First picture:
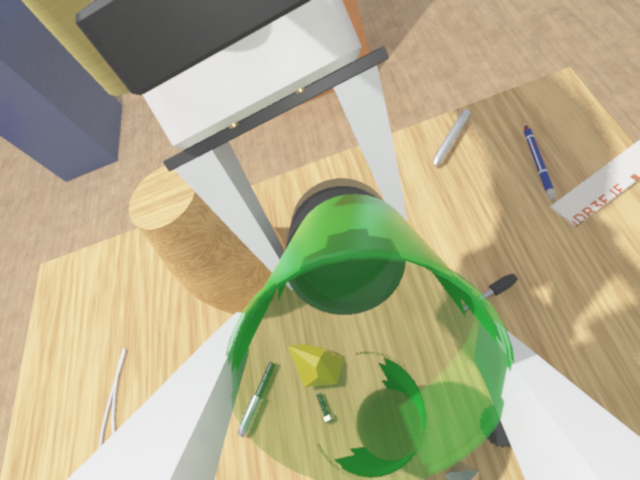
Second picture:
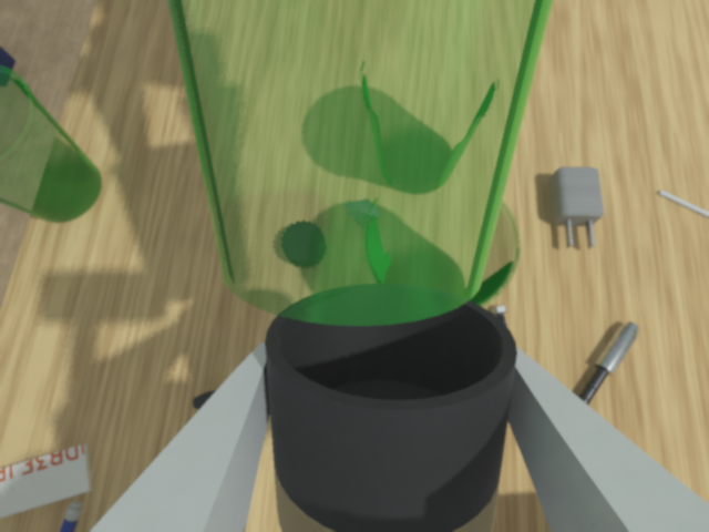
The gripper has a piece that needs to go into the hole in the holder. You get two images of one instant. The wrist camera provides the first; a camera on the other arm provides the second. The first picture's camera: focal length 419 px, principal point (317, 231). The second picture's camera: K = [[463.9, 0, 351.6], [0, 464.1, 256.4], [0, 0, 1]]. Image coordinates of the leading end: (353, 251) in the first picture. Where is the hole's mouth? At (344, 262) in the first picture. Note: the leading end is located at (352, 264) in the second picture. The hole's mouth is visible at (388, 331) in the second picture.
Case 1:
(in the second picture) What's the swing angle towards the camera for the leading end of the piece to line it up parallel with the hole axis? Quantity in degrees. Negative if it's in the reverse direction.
0.9

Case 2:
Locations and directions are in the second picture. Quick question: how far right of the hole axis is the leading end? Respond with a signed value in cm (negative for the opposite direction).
-0.8

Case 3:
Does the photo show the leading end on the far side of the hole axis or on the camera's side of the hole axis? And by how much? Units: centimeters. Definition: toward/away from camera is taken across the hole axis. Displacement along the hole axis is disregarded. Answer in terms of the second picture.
Camera's side, 1.4 cm

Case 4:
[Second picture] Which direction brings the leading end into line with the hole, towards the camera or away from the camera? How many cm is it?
Away, 1.4 cm

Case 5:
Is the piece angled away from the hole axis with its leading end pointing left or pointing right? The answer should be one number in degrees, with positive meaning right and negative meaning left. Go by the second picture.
-1.4

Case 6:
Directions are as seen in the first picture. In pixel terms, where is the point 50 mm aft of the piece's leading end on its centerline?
(359, 312)

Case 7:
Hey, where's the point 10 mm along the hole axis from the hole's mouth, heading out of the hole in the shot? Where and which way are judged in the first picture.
(345, 271)

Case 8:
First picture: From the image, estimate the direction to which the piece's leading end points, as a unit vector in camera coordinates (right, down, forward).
[0.04, -0.35, 0.93]

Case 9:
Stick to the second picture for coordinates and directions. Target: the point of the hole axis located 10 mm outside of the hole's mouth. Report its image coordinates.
(389, 294)

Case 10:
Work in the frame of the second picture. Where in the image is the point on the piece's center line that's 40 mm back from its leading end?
(357, 53)

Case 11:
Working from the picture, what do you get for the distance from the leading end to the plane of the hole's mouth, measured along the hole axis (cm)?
2.3 cm

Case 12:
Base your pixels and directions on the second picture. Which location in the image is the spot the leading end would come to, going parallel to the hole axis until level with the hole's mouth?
(352, 360)

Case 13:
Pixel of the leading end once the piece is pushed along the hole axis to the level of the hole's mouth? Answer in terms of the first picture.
(350, 232)
